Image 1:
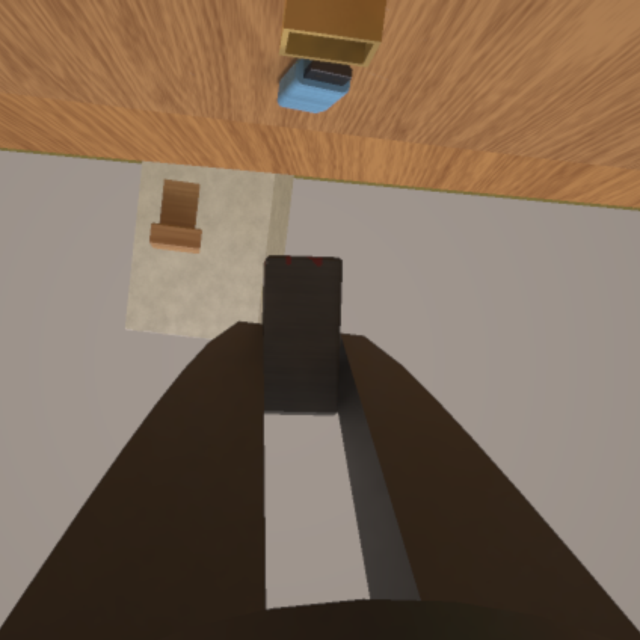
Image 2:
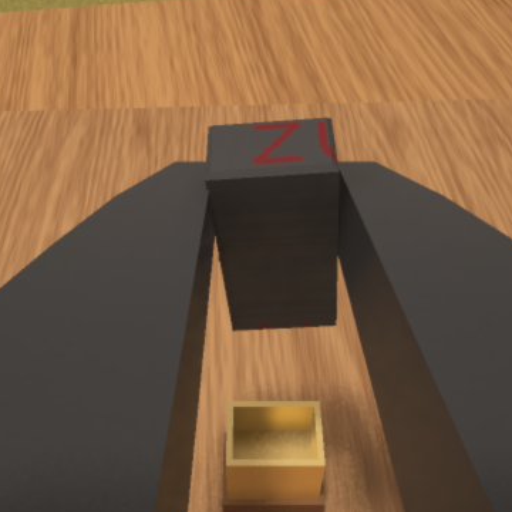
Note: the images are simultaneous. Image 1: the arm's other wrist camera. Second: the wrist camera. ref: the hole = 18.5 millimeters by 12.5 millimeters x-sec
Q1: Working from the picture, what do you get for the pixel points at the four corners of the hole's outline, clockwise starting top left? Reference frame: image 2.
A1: (233, 406), (314, 406), (318, 459), (232, 459)
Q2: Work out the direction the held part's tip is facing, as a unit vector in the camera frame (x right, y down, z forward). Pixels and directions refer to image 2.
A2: [0.09, 0.70, 0.71]
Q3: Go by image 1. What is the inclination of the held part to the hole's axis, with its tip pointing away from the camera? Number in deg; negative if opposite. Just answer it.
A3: 1
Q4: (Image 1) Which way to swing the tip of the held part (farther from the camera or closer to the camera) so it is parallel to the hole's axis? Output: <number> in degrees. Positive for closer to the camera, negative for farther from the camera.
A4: 1
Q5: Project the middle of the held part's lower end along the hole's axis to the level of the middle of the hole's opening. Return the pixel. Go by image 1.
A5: (327, 47)
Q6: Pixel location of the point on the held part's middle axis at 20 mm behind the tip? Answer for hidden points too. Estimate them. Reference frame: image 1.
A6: (299, 345)
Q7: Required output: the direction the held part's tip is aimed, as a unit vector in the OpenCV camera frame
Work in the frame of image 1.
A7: [0.03, -1.00, -0.05]
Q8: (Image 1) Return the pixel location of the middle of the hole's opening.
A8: (327, 48)
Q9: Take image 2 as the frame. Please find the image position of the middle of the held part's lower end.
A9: (283, 304)
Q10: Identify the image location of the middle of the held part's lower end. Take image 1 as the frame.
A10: (302, 258)
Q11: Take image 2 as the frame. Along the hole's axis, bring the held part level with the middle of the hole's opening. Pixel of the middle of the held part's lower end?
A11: (275, 434)
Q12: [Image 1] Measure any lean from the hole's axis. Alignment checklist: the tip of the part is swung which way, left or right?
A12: left
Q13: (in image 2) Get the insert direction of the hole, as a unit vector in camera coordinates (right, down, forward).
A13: [0.00, 0.71, 0.70]
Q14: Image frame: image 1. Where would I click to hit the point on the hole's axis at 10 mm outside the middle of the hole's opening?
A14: (322, 94)
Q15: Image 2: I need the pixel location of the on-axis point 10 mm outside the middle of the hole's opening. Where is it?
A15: (275, 409)
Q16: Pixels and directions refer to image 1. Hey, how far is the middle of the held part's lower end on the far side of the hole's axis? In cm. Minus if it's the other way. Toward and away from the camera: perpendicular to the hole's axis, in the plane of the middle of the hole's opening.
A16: -0.05
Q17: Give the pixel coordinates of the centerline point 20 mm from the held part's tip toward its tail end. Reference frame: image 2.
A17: (276, 223)
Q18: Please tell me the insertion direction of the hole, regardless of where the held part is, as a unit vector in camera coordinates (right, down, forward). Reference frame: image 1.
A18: [0.12, -0.99, -0.06]
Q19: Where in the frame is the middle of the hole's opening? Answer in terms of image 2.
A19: (274, 432)
